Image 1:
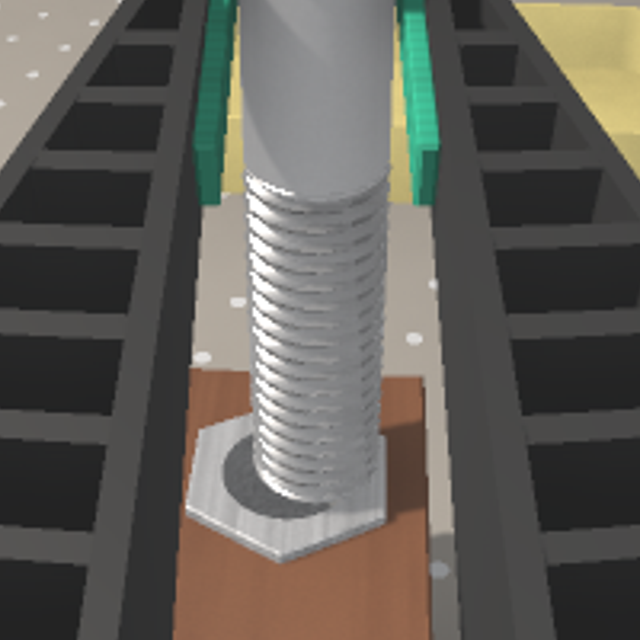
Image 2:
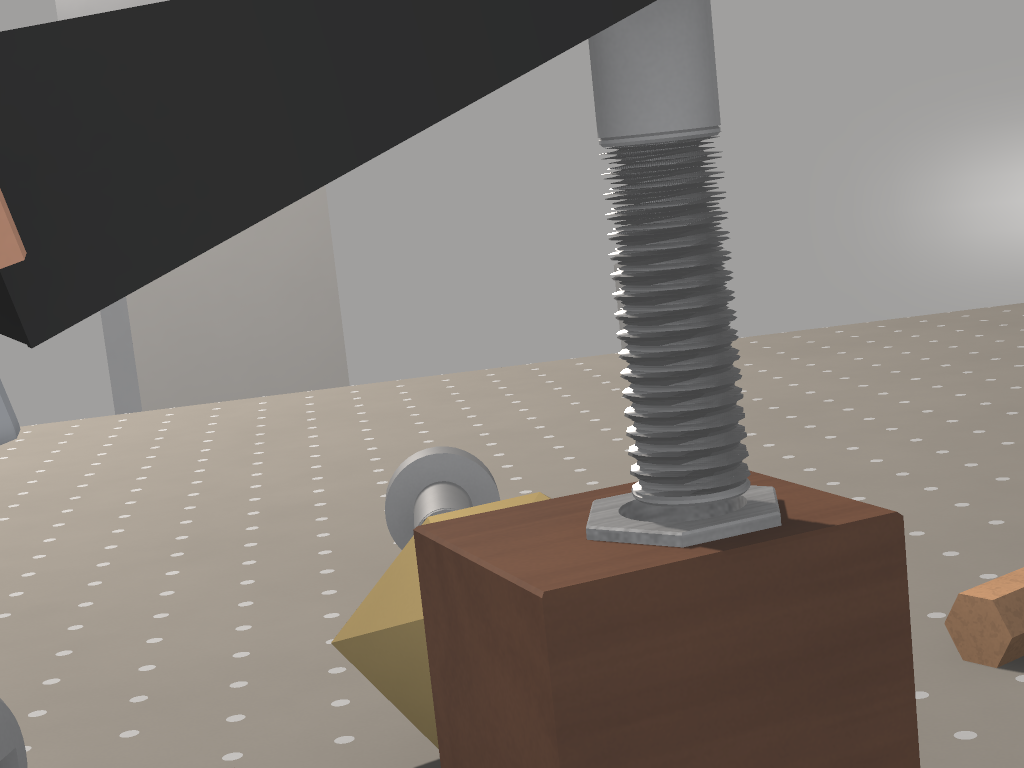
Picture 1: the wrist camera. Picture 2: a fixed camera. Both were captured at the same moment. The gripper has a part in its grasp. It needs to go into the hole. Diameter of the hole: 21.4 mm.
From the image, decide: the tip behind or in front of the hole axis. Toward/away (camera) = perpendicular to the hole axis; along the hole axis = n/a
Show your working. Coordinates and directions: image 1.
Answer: Image 1: tip at [316, 461], hole at [288, 470]
Image 2: tip at [691, 492], hole at [682, 505]
Let g be the gap along the axis, d the offset away from image 1's camera, and s the offset to the right in image 1
s ≈ 4.5 mm
In image 1 it looks 1.4 mm out along the axis: 0.68 g + 0.73 d - 0.01 s = 1.4
In image 2 it looks 2.0 mm out along the axis: 0.97 g + 0.13 d - 0.2 s = 2.0
Solving: g = 3.1 mm, d = -0.9 mm
So: In front
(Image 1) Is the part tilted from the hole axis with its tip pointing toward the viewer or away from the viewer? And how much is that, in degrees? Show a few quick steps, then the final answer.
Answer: If it were straight, the part would be seen about 44° from end-on
It's seen about 43° from end-on
Its top leans 44 - 43 = 1° toward the viewer, so its tip points away from the viewer
So: 1° away
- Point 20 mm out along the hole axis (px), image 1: [286, 382]
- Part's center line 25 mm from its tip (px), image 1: [316, 346]
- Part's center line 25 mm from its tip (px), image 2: [677, 341]
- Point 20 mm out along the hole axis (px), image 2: [671, 387]
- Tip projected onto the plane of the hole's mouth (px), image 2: [693, 510]
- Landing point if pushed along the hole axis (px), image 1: [316, 474]
